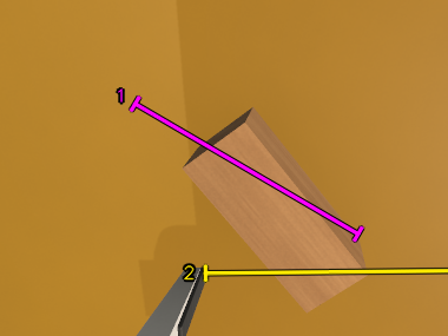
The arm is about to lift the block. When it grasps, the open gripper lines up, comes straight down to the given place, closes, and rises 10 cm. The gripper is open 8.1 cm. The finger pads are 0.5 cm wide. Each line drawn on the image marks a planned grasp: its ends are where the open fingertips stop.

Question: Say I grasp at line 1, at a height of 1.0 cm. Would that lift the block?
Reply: No.
